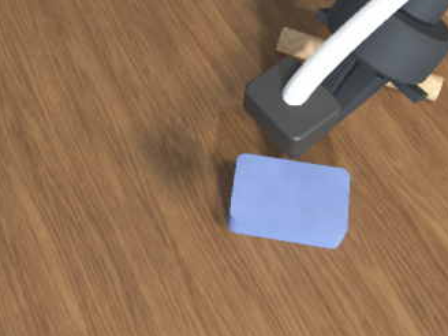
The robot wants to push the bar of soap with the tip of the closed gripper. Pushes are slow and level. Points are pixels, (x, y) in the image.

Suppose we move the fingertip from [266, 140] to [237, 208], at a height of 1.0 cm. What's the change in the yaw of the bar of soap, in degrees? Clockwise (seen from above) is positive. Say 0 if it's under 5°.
-41
